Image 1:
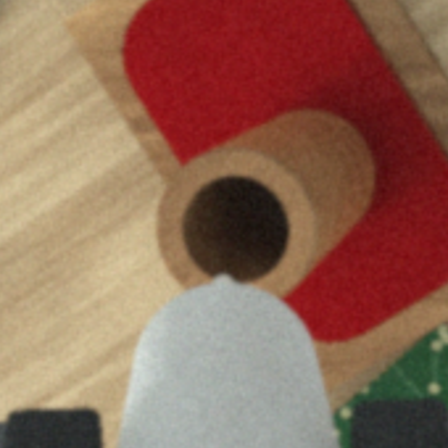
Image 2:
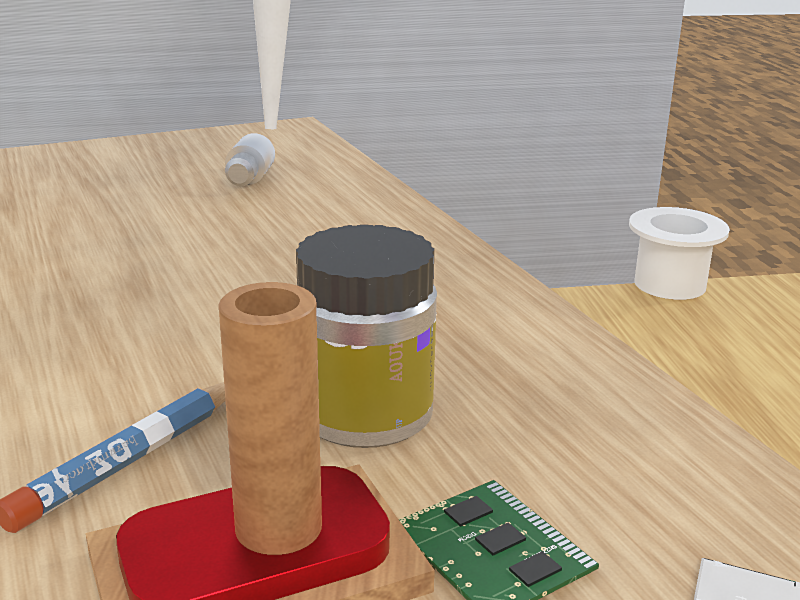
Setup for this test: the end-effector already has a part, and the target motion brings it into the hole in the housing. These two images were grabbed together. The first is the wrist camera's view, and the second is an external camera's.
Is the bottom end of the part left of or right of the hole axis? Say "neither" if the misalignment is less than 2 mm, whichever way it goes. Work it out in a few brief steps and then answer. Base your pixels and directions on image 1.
Tip at (222, 285), hole at (235, 230)
Gap along the axis ≈ 38.0 mm
Pushed straight in, it lands at (279, 237)
Its miss has a component of 44.1 px right
Scale that way ≈ 7.5 px/mm
Offset = 44.1 / 7.5 = 5.9 mm
So: Right
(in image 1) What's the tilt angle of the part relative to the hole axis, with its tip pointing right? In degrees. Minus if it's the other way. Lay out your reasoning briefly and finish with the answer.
Tip at (222, 285)
50 mm back along its center line: (225, 380)
If it were straight, that would be at (110, 380)
The difference has a component of 112.1 px right
At about 11.21 px/mm, that's 112.1 / 11.21 = 10.0 mm
Its rear end leans asin(10.0 / 50) = 12° that way, so its tip points left
So: -12
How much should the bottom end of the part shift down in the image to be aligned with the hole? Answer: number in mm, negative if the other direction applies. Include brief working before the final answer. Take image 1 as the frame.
Tip at (222, 285), hole at (235, 230)
Gap along the axis ≈ 38.0 mm
Pushed straight in, it lands at (279, 237)
Its miss has a component of 5.9 px down in the image
Scale that way ≈ 7.54 px/mm
Offset = 5.9 / 7.54 = 0.8 mm
So: -0.8
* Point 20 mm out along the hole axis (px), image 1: (204, 252)
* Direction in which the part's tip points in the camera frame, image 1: [0.00, -0.19, 0.98]
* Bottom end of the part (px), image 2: (270, 128)
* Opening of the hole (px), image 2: (267, 301)
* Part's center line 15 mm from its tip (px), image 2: (271, 55)
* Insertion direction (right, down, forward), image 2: [-0.01, 0.90, 0.43]
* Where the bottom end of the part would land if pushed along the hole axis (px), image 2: (277, 290)
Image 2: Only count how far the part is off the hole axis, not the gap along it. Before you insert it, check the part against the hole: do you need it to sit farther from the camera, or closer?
Closer
